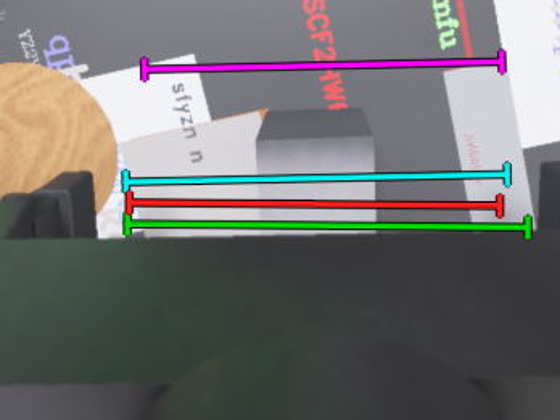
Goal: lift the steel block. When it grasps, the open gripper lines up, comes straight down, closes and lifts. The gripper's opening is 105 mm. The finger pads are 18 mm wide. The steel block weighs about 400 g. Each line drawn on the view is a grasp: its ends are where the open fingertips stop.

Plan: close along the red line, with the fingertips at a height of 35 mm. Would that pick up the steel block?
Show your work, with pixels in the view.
Open fingertips: (129, 202) and (499, 205)
Way in: clear.
The fingers overlap it by 6 mm from their tips.
Width at the pads: 31 mm
Once gripped, the pads press on it head-on.
Weight: about 400 g
Center of mass: (316, 184), 1 mm horizontally from the middle of where it's gripped
The pads can hold that.
Answer: Yes
